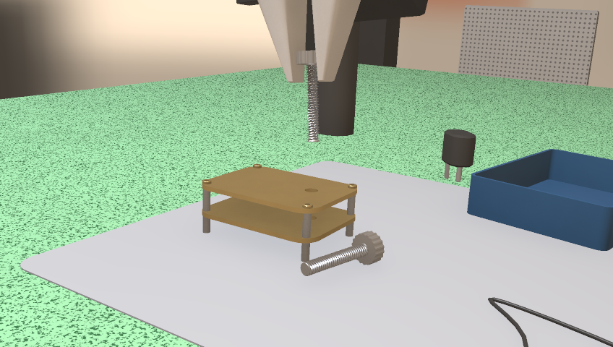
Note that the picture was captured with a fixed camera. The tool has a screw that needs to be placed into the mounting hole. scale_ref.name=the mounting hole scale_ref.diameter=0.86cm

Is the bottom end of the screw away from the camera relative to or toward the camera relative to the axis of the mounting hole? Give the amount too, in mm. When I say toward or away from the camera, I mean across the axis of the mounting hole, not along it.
Can't tell exactly from this view: probably between 3.0 mm toward and 7.0 mm away. A closer look or another angle would help.

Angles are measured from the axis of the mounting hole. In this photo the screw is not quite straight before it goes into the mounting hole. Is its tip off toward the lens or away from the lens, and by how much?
Toward the lens, 8°

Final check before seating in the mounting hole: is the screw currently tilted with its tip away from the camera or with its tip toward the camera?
It is tilted with its tip 8° toward the camera.

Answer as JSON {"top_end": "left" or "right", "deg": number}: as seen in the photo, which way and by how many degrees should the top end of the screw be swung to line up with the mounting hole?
{"top_end": "right", "deg": 4}

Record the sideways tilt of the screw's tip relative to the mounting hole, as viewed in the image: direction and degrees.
Right, 4°

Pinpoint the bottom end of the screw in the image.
(313, 141)

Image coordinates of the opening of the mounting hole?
(311, 190)

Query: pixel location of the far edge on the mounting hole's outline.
(311, 188)

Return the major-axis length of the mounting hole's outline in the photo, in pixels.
13 px

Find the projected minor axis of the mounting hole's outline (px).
4 px

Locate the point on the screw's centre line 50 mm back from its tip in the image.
(311, 60)

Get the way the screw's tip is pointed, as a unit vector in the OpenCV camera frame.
[0.02, 0.99, 0.12]

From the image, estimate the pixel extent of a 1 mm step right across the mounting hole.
1.6

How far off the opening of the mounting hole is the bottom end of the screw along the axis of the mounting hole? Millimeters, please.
31.9 mm

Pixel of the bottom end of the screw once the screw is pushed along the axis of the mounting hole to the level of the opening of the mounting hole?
(311, 190)
